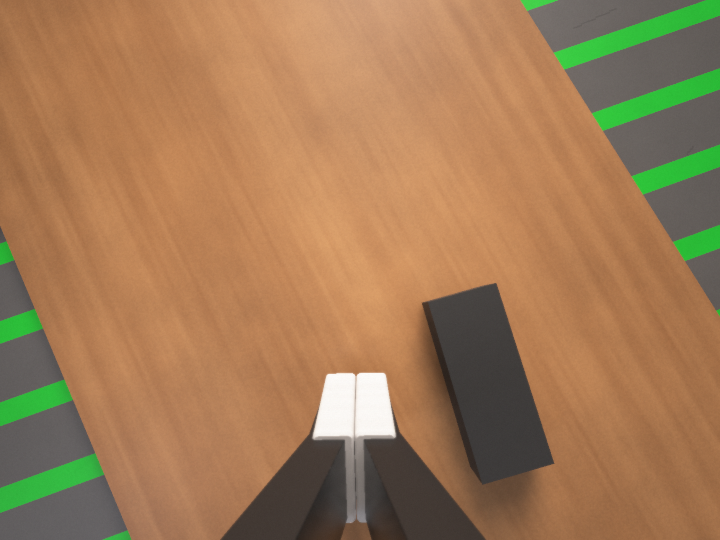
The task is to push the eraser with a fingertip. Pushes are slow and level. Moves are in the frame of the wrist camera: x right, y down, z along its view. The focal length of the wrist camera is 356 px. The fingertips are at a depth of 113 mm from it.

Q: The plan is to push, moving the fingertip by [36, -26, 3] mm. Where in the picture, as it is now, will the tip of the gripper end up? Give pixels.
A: [466, 324]

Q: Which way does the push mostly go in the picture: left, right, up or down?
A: right

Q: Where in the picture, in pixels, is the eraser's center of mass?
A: [482, 377]

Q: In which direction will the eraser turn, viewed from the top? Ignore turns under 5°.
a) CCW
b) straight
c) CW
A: c
